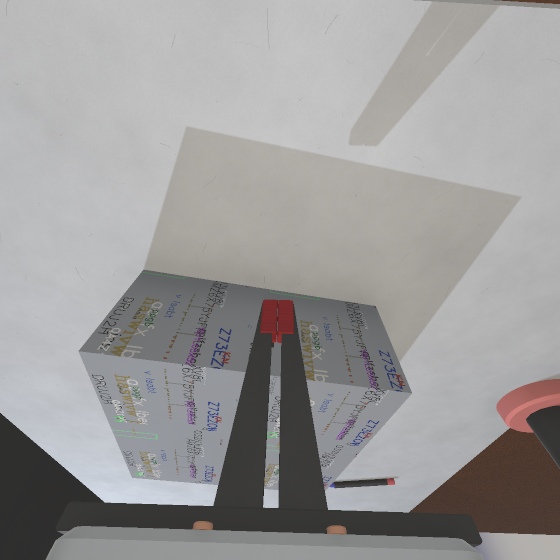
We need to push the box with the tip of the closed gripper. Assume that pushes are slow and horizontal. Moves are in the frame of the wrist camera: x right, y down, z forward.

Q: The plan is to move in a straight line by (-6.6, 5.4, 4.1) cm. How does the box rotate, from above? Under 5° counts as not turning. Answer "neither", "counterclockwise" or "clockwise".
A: counterclockwise

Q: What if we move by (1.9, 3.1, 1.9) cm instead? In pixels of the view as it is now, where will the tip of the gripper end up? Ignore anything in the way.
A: (307, 348)

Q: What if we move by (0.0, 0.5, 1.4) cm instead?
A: (278, 310)

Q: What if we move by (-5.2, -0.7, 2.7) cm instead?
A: (203, 290)

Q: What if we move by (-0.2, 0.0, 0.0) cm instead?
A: (275, 304)

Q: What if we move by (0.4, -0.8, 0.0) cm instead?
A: (284, 290)

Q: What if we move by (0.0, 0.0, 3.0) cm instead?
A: (278, 300)

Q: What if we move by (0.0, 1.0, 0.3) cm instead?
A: (278, 320)

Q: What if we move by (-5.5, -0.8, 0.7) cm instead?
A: (189, 290)
